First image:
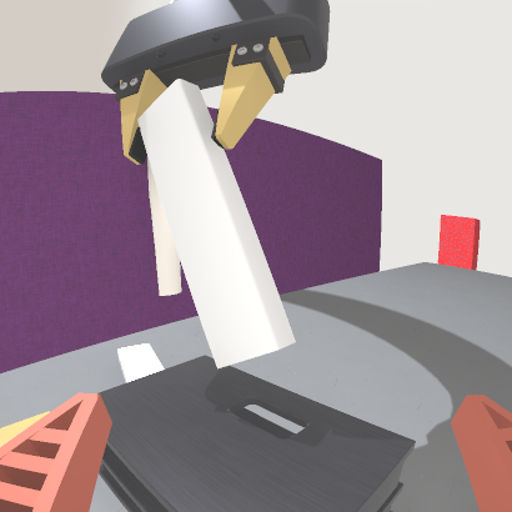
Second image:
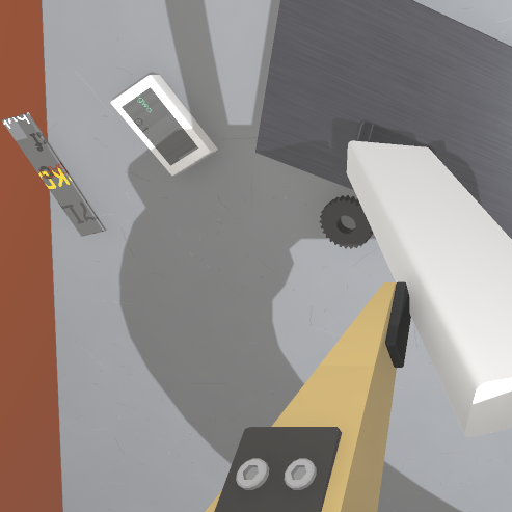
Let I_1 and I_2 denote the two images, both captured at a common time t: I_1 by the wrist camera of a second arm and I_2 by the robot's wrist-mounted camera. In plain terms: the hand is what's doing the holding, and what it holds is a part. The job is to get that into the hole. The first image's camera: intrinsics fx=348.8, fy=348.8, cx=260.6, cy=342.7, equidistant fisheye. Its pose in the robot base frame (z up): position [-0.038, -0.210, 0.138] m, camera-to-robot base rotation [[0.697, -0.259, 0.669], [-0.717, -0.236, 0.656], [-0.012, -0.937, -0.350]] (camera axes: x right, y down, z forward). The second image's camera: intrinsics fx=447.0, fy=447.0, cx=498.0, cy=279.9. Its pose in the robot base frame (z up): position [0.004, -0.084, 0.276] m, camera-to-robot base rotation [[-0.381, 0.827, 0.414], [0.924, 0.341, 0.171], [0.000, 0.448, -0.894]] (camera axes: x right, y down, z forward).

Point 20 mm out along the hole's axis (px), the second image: [384, 161]
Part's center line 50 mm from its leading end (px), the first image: [217, 248]
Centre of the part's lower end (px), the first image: [255, 355]
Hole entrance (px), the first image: [267, 415]
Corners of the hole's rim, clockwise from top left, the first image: [226, 408], [252, 395], [310, 422], [285, 439]
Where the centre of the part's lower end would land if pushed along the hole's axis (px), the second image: [402, 149]
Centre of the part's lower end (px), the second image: [389, 162]
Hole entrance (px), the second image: [394, 152]
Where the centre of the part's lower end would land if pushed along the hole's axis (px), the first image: [256, 415]
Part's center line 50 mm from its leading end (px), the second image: [423, 213]
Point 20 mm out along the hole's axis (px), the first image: [266, 376]

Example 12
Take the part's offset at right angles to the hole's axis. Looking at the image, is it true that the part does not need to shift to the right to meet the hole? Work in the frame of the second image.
Yes

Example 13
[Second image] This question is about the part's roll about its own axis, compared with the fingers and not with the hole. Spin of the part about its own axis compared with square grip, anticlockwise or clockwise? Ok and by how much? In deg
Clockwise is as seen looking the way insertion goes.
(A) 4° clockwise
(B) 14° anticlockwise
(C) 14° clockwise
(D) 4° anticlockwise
C

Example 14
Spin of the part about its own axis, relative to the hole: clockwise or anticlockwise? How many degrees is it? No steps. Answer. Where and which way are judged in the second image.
Anticlockwise, 11°

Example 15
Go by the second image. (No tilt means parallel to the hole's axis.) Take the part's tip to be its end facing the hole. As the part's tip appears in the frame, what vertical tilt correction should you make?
Tip tilted down

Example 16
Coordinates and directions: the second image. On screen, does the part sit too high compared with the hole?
Yes

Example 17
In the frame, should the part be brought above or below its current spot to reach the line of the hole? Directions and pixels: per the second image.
Below

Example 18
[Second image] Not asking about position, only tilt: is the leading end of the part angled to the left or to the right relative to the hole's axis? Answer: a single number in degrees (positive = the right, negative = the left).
-25
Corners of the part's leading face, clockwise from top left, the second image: [348, 140], [431, 147], [426, 181], [346, 177]
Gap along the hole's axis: 3.0 cm
